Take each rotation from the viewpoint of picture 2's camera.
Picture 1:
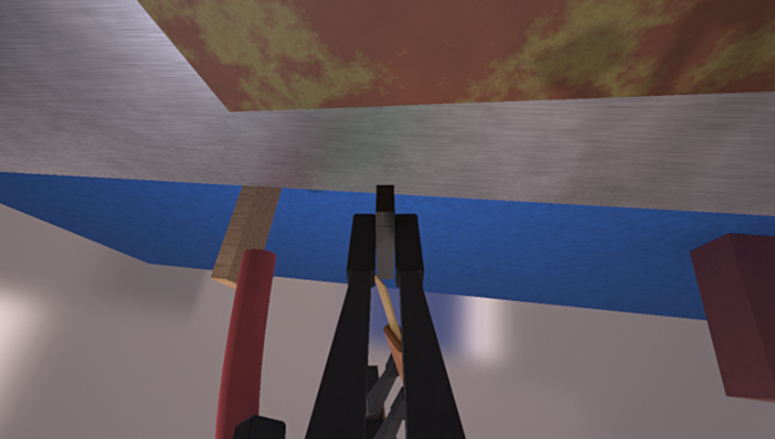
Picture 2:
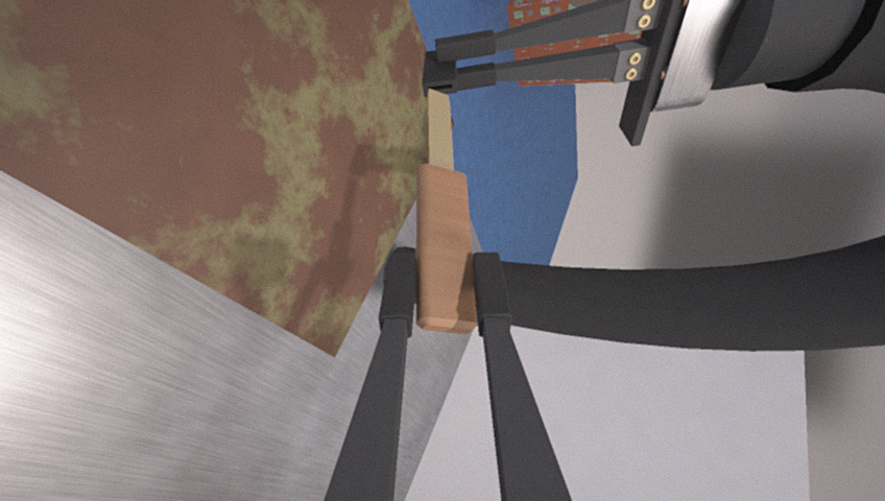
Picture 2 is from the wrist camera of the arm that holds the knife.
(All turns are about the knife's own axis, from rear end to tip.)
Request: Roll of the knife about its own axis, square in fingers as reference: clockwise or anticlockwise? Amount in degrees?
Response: Clockwise, 24°
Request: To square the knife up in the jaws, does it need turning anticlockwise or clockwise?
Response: Anticlockwise
